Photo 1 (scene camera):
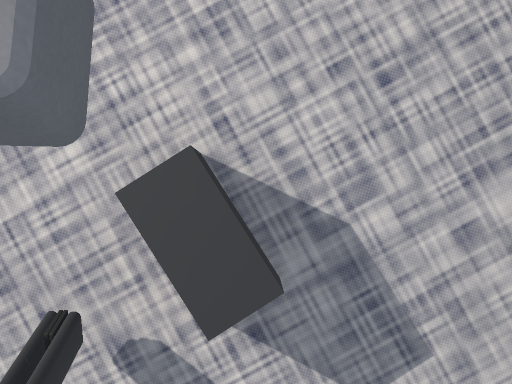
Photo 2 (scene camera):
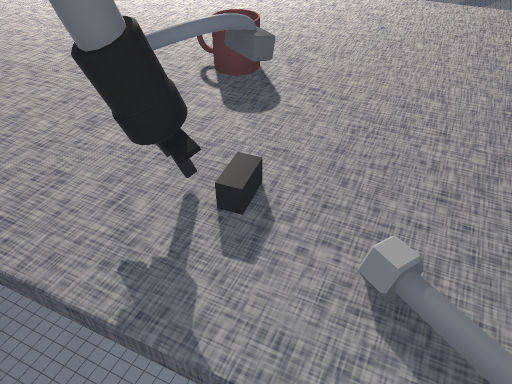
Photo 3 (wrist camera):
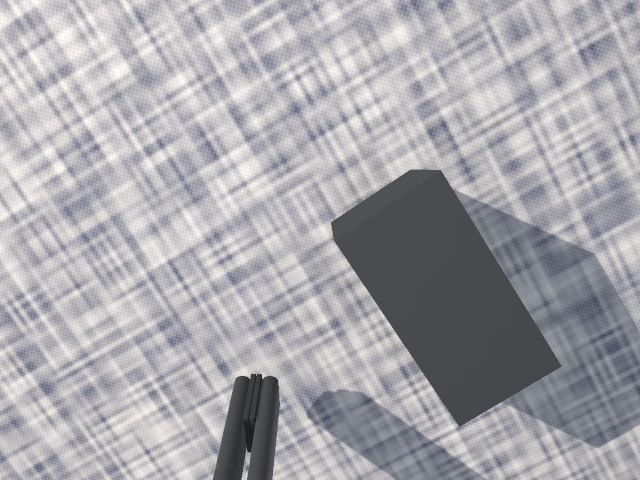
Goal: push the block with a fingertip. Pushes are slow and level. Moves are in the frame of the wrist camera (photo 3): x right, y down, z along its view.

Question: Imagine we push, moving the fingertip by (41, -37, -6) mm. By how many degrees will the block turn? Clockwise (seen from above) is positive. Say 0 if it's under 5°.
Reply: 25
